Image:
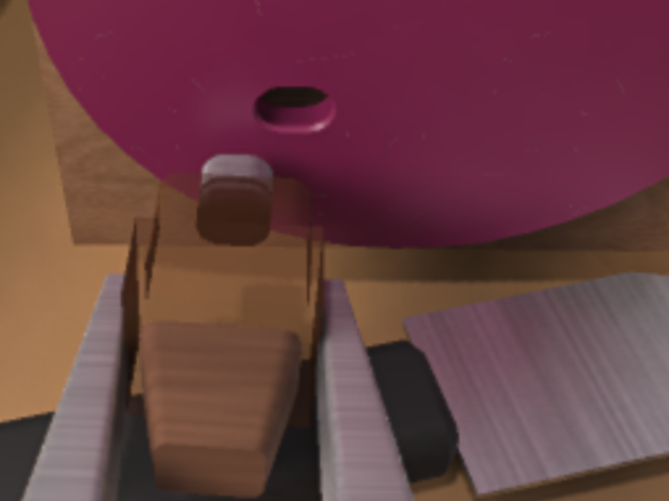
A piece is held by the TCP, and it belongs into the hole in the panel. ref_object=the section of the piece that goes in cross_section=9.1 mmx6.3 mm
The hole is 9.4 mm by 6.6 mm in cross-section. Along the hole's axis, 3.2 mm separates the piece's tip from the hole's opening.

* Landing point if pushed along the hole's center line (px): (238,156)
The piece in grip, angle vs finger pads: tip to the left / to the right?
Right
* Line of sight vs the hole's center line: 41.3 degrees
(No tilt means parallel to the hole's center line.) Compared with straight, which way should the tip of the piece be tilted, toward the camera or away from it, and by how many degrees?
Toward the camera, 8.1°
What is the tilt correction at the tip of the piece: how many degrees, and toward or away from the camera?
8.1° toward the camera
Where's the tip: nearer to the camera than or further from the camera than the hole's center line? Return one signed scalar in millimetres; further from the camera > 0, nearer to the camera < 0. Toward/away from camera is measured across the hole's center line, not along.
+8
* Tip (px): (237,173)
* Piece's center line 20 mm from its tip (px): (227,277)
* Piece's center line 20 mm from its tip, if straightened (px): (232,294)
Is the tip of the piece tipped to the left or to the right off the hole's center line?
Right
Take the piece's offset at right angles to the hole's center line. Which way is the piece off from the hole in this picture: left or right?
left
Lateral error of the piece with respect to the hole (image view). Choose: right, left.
Left
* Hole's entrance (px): (294,109)
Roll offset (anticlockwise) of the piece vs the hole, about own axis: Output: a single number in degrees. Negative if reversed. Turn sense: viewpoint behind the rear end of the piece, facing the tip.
-2.2
